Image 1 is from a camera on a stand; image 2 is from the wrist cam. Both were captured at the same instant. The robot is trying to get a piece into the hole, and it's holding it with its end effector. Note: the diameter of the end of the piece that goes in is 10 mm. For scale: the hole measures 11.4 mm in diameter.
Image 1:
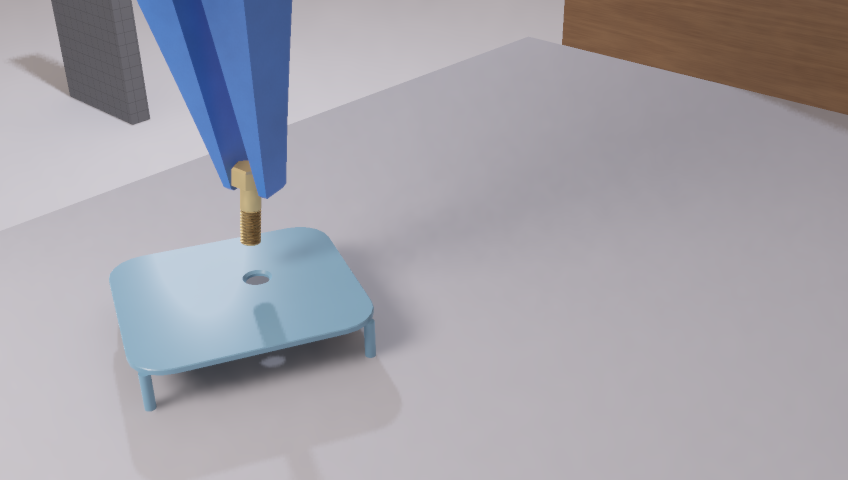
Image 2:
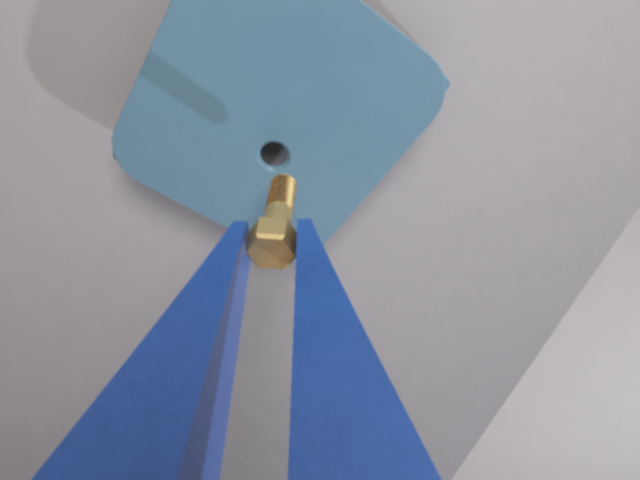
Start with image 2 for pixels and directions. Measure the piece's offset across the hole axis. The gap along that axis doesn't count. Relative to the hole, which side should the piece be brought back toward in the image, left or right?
Left
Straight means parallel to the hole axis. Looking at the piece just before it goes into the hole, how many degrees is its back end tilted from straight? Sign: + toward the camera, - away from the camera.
-6.1°
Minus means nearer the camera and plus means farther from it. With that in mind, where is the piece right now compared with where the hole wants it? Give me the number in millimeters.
+2.3 mm
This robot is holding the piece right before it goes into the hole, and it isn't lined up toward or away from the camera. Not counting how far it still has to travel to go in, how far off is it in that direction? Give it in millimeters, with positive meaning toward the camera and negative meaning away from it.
-2.3 mm
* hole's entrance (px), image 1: [257, 277]
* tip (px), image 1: [250, 241]
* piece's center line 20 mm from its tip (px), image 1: [250, 202]
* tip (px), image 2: [283, 183]
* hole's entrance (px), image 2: [273, 156]
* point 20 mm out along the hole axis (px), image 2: [268, 181]
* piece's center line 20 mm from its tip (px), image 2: [277, 217]
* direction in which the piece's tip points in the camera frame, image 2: [0.06, -0.67, 0.74]
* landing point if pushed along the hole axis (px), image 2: [286, 163]
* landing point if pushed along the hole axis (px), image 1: [253, 271]
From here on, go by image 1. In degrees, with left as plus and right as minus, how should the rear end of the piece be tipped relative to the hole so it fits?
+5.8°
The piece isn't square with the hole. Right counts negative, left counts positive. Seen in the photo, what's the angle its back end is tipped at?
-5.8°
